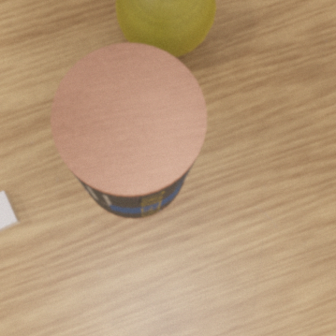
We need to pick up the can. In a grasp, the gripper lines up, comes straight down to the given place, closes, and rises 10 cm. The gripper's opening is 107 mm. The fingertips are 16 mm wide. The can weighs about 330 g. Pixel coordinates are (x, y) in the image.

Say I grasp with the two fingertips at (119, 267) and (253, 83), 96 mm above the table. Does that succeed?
No.
